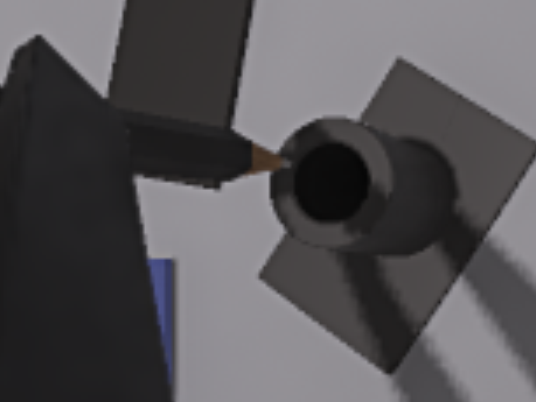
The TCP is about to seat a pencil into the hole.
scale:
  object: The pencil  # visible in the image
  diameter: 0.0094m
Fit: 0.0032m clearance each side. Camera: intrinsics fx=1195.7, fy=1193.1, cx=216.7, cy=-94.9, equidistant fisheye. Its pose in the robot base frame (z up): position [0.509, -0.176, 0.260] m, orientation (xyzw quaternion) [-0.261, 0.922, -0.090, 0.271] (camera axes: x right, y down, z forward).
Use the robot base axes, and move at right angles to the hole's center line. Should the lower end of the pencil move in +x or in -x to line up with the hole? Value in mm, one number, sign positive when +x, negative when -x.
-5.6
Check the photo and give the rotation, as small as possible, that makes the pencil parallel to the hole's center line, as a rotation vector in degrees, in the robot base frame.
[5, -2, 0]
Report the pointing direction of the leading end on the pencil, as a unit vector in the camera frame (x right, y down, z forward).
[0.52, 0.25, 0.81]
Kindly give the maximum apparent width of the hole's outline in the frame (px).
81
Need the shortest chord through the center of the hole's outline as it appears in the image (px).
74
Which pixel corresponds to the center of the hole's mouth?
(329, 182)
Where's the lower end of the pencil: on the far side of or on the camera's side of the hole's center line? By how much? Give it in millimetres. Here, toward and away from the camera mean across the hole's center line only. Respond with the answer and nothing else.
5.5 mm to the far side
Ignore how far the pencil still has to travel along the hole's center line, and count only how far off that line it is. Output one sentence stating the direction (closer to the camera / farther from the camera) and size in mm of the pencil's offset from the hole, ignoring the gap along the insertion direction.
The pencil is 5.5 mm farther from the camera.
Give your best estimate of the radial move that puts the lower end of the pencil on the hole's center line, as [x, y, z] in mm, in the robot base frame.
[-5.6, -0.5, 0.0]
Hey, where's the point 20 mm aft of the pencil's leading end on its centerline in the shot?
(235, 156)
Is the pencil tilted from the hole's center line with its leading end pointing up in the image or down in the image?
Up
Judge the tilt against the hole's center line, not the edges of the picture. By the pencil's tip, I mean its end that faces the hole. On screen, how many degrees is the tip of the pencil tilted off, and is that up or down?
4°, up
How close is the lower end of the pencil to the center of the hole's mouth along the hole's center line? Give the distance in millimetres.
8.2 mm
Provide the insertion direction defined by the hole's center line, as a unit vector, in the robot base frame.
[0.00, 0.00, -1.00]
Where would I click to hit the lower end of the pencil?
(289, 163)
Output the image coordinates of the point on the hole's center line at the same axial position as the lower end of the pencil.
(313, 177)
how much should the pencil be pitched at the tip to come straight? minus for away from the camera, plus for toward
-4°
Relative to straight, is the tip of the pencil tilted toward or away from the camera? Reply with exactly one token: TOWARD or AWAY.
TOWARD
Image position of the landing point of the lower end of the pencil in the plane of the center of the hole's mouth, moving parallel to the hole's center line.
(306, 168)
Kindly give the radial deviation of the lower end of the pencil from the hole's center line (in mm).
5.7
